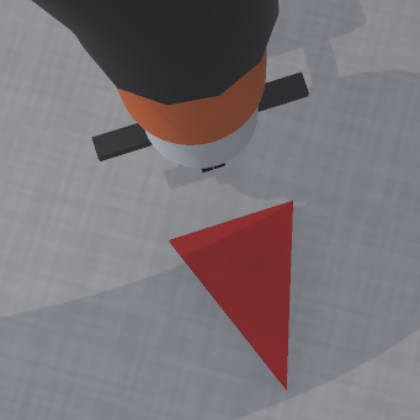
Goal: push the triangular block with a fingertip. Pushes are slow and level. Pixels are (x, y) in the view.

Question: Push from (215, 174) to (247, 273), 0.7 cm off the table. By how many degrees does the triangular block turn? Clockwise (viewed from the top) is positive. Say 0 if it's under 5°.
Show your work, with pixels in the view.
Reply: In the view, it goes mostly down.
The center of mass is at (249, 277).
The push's line passes through the center of mass.
Pushing down, through the center of mass, slides it with almost no turn.
Answer: 0
